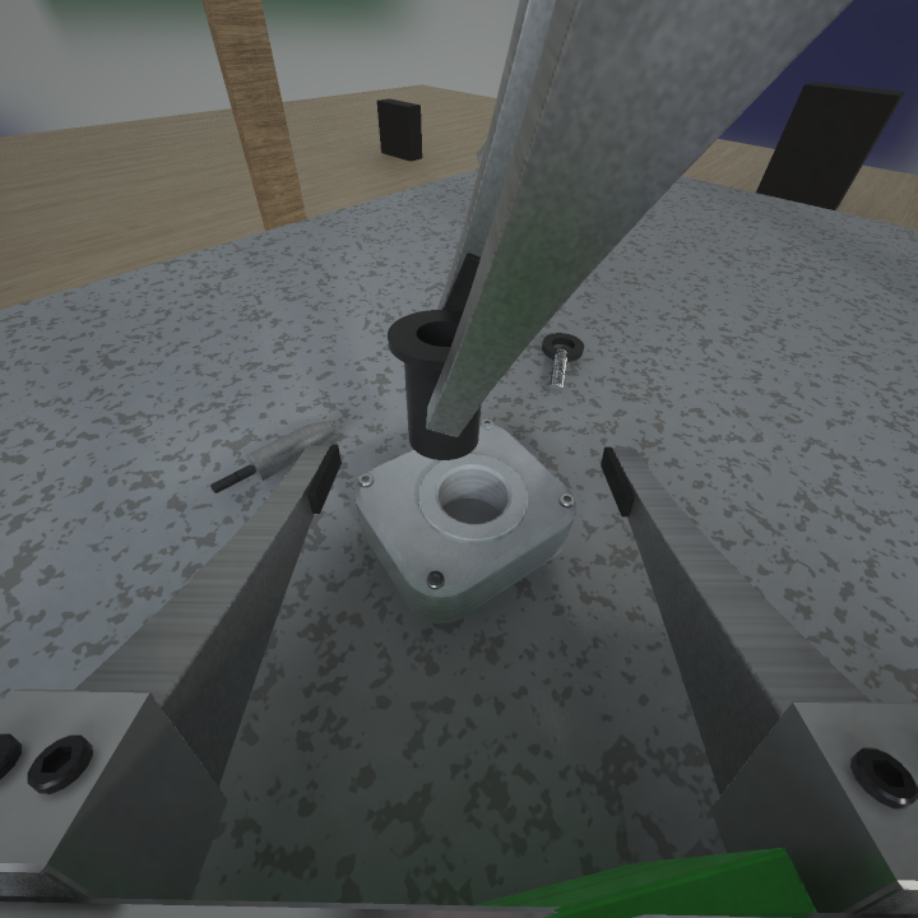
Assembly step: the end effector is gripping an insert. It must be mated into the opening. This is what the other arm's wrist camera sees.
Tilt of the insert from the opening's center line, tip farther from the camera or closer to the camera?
closer
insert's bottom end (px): [443, 436]
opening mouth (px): [473, 492]
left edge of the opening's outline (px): [438, 491]
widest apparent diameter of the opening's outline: 70 px
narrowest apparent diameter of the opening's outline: 55 px
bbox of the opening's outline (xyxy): [438, 466, 508, 521]
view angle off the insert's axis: 51 deg
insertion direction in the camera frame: [-0.03, 0.69, 0.72]
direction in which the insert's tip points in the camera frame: [-0.04, 0.75, 0.66]
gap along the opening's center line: 21.7 mm
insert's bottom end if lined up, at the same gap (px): [477, 438]
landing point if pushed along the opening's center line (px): [444, 491]
